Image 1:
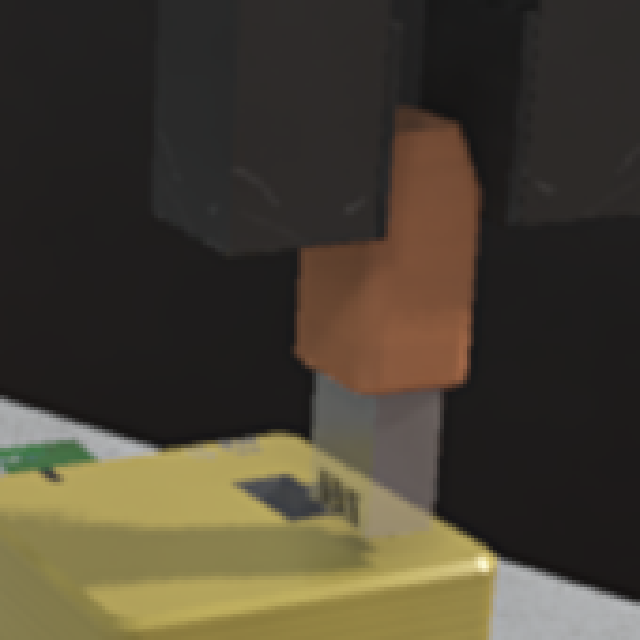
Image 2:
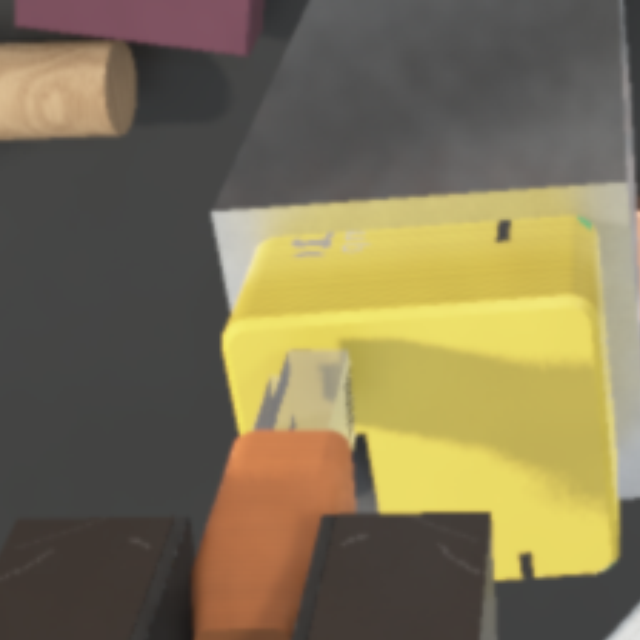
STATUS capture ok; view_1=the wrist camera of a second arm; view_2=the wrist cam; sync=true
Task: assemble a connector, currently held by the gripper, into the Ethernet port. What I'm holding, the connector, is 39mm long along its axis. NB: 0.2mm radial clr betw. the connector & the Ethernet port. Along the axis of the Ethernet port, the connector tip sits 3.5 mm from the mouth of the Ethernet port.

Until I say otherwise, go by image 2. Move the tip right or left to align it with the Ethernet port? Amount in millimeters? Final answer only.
right, 5 mm
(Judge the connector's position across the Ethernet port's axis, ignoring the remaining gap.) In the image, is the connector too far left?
Yes
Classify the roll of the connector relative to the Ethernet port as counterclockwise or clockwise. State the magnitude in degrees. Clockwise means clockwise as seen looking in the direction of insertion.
clockwise, 4.1°
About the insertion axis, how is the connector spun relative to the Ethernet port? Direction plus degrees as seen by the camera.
CW 4.1°
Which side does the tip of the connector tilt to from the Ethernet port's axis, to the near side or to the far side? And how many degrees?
0.0°
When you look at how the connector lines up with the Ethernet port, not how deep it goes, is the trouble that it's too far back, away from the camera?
No
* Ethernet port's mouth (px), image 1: [289, 497]
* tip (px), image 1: [368, 514]
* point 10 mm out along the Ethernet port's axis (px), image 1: [294, 407]
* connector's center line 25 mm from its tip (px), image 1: [385, 269]
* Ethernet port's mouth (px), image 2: [343, 475]
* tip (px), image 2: [322, 392]
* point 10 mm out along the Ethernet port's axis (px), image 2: [329, 536]
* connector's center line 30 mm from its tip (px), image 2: [267, 594]
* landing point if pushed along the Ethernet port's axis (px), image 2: [327, 372]
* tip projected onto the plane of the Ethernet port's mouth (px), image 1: [365, 547]
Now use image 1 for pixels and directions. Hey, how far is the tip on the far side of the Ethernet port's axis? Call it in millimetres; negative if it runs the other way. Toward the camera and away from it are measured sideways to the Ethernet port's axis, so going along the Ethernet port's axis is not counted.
-12
